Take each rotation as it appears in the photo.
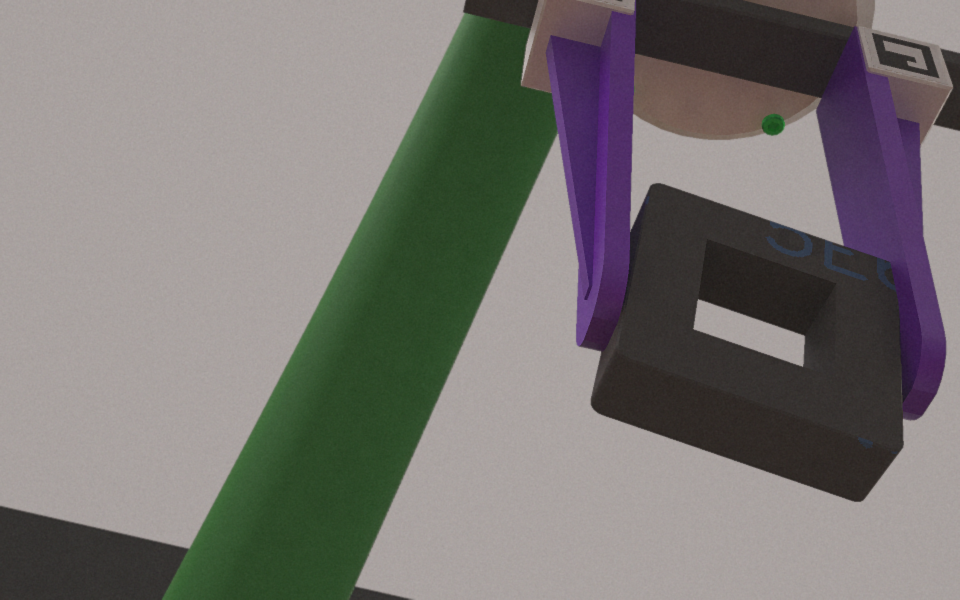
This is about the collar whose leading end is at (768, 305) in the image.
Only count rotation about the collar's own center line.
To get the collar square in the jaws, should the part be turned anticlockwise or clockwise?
Anticlockwise
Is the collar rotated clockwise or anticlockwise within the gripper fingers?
Clockwise
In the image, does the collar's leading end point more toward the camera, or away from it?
Toward
